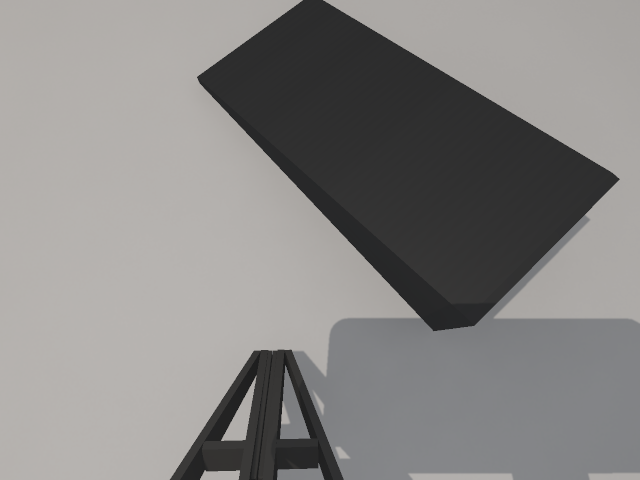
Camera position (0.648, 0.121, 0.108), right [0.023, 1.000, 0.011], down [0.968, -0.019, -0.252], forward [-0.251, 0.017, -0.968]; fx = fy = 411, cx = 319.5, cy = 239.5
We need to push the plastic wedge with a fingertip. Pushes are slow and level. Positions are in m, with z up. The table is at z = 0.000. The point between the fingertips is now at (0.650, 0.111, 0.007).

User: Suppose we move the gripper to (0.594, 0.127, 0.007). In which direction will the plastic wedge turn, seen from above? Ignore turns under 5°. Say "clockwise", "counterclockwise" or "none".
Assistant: clockwise

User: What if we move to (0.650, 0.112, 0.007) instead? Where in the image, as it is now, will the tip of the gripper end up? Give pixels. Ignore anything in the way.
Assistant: (273, 357)
